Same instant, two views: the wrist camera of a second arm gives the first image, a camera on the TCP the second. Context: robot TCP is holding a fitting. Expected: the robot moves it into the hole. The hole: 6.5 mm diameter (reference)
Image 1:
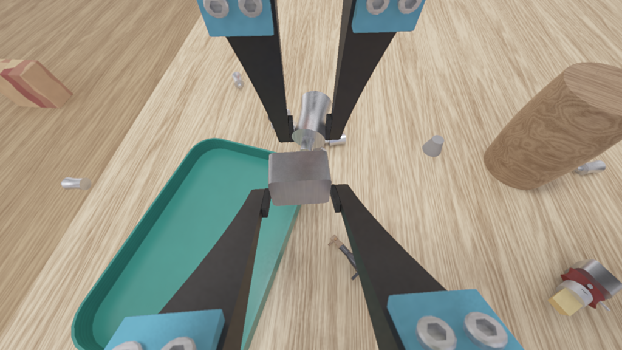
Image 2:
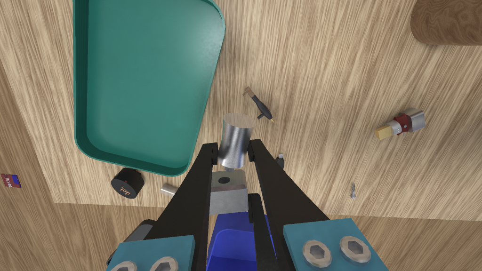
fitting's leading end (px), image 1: (305,152)
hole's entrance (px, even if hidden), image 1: (299,159)
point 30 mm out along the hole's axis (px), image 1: (296,112)
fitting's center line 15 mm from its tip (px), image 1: (311,125)
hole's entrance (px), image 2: (224,180)
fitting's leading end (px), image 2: (229,168)
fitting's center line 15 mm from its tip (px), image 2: (234,145)
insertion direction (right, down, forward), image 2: [0.06, 0.94, 0.35]
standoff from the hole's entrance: 5.6 mm
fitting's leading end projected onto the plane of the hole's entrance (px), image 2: (230,177)
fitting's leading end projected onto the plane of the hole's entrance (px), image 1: (306,161)

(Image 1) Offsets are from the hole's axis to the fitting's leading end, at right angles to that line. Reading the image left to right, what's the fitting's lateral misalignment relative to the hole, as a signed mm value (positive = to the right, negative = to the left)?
+3.1 mm

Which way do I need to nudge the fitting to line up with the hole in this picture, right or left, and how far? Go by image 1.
Left, 3.1 mm

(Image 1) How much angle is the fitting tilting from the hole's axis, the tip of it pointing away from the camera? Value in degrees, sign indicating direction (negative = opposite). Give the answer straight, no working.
10

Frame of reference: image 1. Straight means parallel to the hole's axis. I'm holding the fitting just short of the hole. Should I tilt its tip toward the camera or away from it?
Toward the camera.

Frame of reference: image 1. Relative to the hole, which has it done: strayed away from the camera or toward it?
away

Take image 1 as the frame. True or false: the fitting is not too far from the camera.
False

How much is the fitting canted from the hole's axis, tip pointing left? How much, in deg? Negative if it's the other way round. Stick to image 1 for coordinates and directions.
14

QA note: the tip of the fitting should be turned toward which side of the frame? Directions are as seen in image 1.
Right

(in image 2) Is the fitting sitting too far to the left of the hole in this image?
No

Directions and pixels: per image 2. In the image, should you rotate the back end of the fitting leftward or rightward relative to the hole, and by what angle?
Leftward, 13°
